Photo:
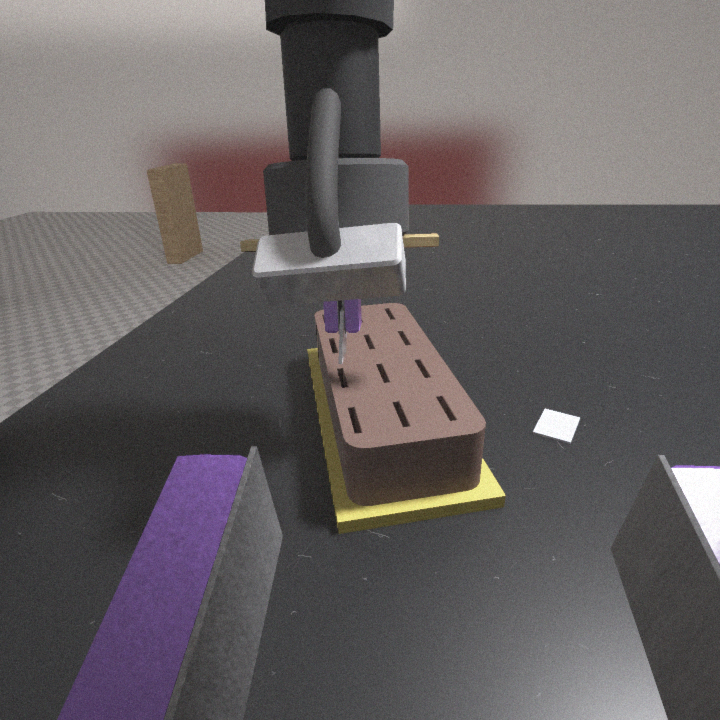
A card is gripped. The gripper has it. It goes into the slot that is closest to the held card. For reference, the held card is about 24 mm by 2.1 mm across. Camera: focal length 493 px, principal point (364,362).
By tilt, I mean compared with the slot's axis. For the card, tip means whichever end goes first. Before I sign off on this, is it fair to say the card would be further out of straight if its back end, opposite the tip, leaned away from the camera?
Yes
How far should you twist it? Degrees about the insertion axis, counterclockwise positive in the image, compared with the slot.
+14
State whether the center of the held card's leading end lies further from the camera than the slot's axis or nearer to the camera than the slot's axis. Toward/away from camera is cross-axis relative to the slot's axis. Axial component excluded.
Nearer
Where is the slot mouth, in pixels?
(342,377)
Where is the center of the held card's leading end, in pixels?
(342,357)
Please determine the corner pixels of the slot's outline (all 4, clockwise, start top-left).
(336,368), (342,367), (348,386), (342,387)
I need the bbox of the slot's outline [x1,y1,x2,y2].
[336, 367, 348, 387]
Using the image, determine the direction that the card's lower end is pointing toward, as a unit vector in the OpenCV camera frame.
[-0.05, 0.94, 0.33]
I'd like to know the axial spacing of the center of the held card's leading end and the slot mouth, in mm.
17 mm
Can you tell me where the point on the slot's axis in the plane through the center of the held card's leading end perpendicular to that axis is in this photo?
(340,354)
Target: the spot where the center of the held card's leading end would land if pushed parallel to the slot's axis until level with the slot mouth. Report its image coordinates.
(343,380)
